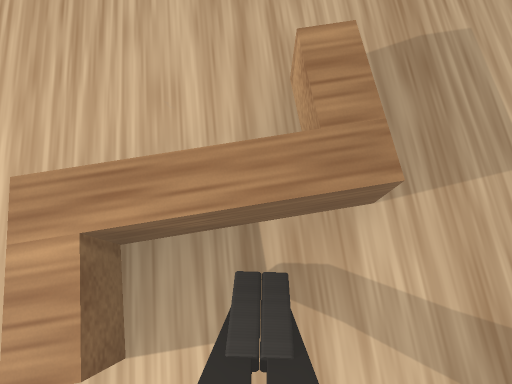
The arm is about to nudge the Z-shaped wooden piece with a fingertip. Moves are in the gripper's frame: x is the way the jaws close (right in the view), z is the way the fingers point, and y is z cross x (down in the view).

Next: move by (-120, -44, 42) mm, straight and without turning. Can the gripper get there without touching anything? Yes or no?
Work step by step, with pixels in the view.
Path of the gripper's tip: (261, 279) to (8, 137)
Height above the table: 7 mm to 10 mm
After 34 mm, a finger hits the Z-shaped wooden piece at (167, 232).
Answer: No

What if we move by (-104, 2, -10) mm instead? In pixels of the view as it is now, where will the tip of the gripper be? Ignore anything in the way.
(2, 292)
